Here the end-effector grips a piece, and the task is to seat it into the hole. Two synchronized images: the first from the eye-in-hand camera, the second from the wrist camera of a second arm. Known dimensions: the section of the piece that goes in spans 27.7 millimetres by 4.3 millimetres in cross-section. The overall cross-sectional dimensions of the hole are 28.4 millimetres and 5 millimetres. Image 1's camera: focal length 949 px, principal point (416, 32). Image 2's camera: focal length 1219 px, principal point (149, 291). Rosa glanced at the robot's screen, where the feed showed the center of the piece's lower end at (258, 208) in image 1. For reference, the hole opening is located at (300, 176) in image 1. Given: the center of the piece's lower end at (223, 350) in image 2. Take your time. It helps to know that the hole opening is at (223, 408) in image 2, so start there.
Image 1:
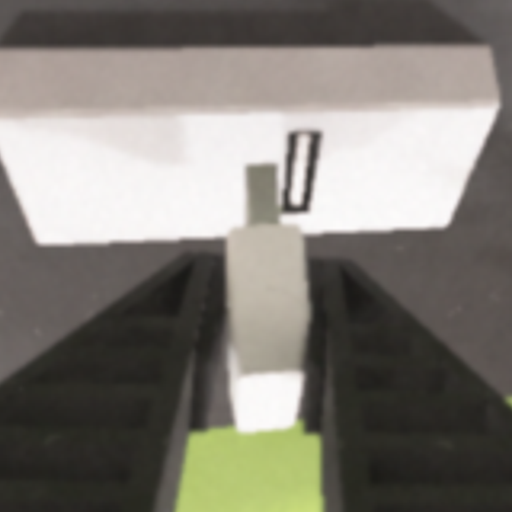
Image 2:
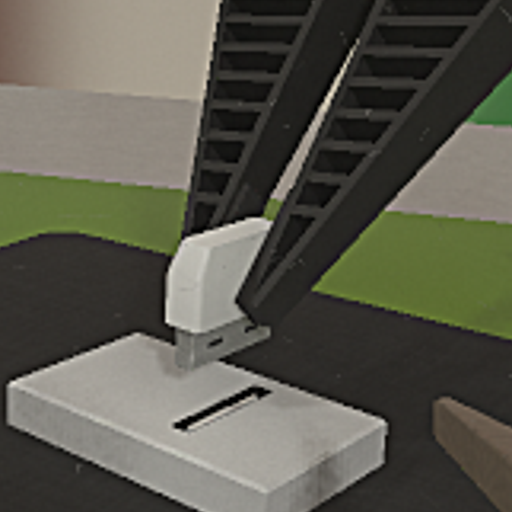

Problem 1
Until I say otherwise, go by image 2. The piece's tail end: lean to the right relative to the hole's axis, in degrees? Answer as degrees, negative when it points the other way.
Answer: +1

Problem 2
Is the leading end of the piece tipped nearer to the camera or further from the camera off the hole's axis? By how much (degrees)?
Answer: Further, 1 degree

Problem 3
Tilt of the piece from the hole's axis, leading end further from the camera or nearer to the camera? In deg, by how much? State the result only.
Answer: Further, 1 degree

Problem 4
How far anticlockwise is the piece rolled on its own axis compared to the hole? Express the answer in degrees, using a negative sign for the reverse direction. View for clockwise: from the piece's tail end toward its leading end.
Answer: 0

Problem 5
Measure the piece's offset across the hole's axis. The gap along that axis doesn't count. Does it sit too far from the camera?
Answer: Yes.

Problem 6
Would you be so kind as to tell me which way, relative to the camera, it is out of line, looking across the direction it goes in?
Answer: Away from the camera
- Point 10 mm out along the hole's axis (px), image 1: (303, 238)
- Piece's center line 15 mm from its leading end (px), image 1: (264, 314)
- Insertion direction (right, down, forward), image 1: [-0.11, -0.82, 0.56]
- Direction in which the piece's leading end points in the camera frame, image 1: [-0.14, -0.82, 0.56]
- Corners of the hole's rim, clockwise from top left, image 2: (169, 425), (254, 384), (273, 391), (189, 433)
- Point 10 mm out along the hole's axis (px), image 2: (226, 363)
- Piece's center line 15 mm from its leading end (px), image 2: (229, 283)
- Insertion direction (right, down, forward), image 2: [-0.03, 0.94, 0.33]
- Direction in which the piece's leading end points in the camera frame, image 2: [-0.05, 0.94, 0.34]
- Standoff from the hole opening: 8.5 mm
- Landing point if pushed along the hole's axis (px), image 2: (221, 388)
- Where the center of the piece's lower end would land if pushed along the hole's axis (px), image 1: (257, 153)

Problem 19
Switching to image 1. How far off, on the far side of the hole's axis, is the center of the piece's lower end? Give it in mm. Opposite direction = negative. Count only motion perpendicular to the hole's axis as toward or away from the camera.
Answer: -8.1

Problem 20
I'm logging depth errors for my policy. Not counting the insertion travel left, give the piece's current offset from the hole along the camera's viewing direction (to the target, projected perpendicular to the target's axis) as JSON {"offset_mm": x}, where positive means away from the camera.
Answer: {"offset_mm": -8.1}
